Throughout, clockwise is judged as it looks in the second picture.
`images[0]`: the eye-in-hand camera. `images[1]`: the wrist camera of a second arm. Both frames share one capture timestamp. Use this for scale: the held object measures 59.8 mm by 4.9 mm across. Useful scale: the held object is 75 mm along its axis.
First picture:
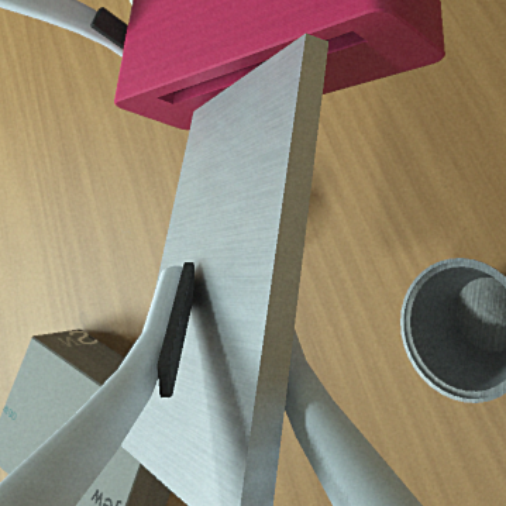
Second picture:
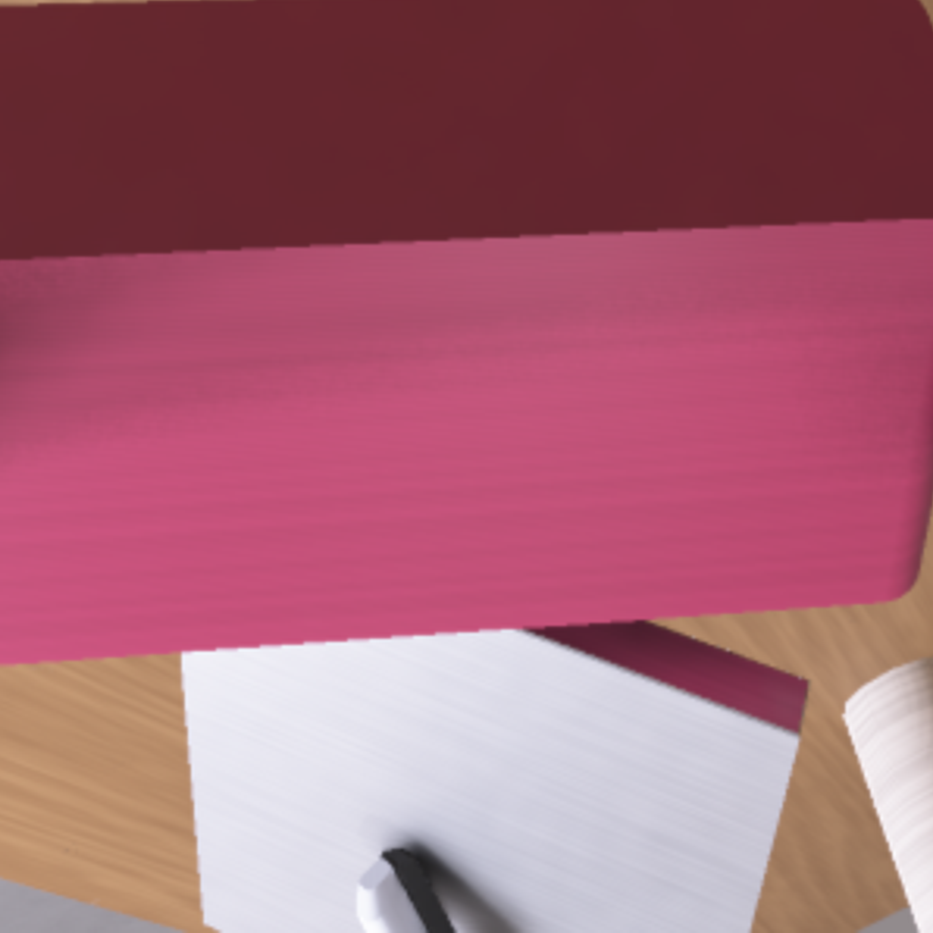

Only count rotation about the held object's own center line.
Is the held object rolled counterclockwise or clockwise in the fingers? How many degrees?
27.9 degrees counterclockwise
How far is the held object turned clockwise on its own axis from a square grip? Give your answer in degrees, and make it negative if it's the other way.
-27.9
